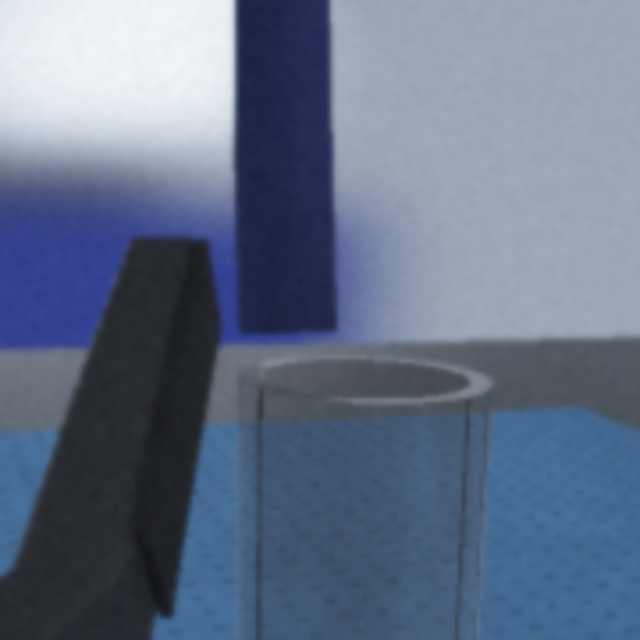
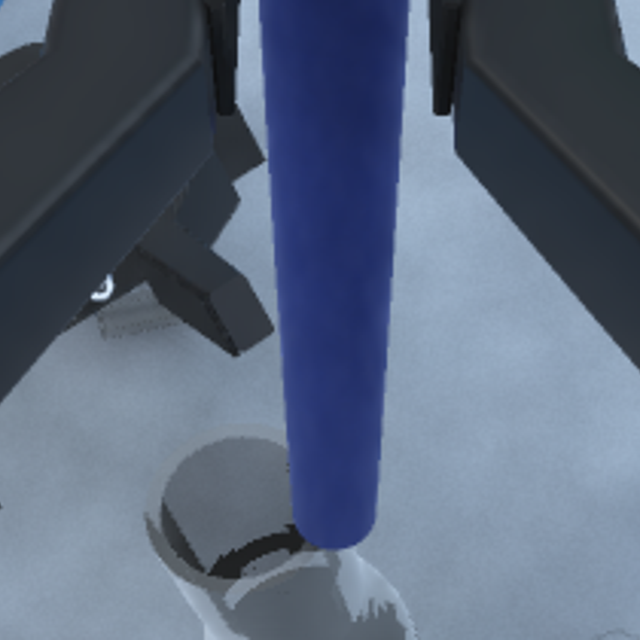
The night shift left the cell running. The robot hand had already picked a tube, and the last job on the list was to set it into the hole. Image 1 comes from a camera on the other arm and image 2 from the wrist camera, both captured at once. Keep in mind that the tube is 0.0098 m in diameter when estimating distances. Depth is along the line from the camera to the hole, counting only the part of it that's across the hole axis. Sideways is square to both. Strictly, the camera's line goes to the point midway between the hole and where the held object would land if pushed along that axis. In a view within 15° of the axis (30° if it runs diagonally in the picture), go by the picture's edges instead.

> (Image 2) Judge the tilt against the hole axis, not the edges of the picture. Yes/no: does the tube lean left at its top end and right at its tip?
no
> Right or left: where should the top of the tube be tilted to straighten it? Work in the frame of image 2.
left
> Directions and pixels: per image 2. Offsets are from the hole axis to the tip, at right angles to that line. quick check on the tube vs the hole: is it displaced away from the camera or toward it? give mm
toward the camera, 6.4 mm
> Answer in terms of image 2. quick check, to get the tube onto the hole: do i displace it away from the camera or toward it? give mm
away from the camera, 6.4 mm
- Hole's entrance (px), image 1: (365, 377)
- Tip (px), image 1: (287, 332)
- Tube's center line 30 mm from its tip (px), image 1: (281, 27)
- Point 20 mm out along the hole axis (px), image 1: (374, 153)
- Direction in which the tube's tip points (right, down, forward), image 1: [0.03, 1.00, 0.01]
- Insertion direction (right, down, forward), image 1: [-0.05, 0.99, 0.13]
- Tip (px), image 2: (334, 511)
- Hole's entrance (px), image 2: (238, 506)
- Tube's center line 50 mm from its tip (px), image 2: (334, 334)
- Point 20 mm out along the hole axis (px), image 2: (204, 439)
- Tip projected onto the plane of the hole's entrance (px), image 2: (337, 518)
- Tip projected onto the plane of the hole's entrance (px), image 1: (287, 357)
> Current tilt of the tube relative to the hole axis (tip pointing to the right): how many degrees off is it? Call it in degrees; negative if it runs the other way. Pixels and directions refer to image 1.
4
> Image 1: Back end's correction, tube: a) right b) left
a
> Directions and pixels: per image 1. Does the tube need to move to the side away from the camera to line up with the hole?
No
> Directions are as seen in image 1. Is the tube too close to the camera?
No.
